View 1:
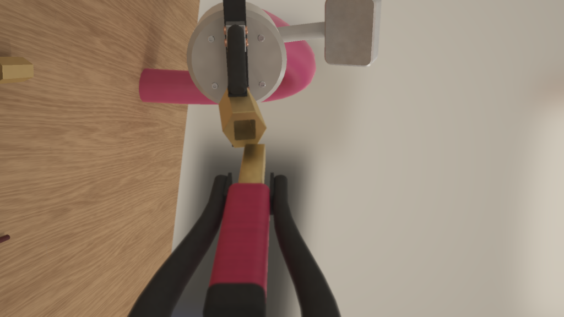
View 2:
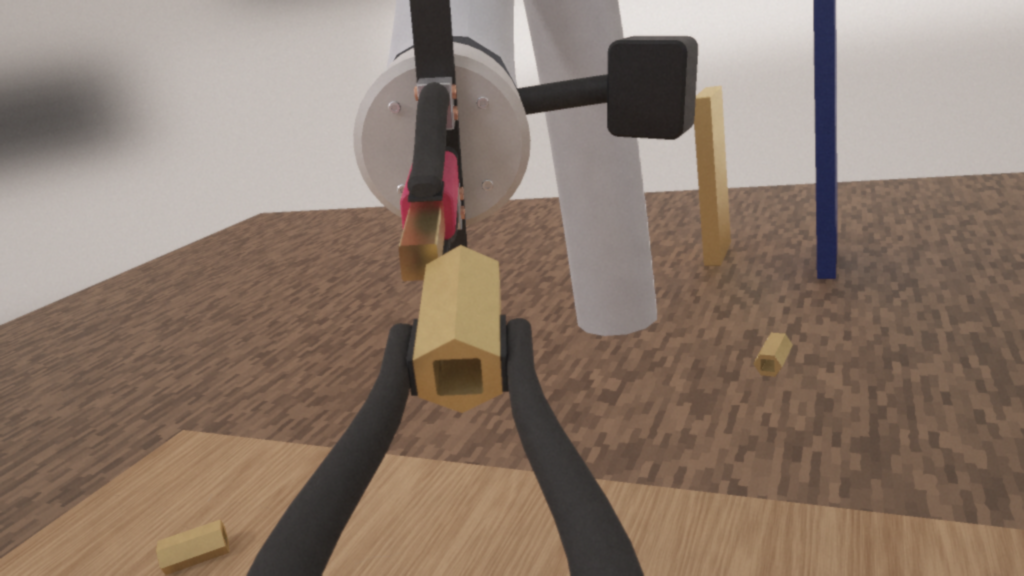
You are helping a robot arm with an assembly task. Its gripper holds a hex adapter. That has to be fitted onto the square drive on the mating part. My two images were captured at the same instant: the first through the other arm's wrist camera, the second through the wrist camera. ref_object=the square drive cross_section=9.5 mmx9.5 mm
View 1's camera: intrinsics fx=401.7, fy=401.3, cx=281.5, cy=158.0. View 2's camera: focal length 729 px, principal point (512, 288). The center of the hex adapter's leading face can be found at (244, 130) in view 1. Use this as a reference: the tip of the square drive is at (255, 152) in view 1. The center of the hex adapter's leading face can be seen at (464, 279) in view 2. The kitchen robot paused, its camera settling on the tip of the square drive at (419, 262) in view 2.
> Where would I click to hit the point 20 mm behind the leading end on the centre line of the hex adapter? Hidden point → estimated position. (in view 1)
(240, 114)
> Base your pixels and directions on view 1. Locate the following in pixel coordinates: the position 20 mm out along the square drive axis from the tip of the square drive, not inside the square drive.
(257, 133)
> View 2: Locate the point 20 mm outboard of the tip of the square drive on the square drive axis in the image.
(413, 295)
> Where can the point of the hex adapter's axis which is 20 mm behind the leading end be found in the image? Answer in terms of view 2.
(461, 329)
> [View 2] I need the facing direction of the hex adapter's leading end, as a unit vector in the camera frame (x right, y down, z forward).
[-0.02, -0.57, 0.82]
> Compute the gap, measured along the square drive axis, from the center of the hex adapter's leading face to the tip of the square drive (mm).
2.0
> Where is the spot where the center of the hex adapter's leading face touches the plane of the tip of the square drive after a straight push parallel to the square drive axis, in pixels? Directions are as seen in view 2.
(464, 276)
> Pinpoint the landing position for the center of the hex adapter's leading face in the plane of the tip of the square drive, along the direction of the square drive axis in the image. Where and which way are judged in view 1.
(244, 131)
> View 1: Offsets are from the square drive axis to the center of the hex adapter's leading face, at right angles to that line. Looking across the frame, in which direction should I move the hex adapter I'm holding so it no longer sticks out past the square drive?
To the right.
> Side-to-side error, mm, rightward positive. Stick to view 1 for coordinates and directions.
-6.2 mm
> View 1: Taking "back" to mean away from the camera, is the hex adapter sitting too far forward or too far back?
too far forward
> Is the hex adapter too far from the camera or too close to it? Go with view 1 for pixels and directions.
Too close to the camera, by 9.9 mm.
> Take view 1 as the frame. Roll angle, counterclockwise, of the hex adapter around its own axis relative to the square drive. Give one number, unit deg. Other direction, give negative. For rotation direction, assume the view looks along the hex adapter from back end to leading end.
0
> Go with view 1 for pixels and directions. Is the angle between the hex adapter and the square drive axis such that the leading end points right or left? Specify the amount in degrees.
10° right
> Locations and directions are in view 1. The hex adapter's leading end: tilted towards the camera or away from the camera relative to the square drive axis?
Towards
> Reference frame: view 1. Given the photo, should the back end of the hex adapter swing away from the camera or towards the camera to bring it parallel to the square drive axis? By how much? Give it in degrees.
4° towards
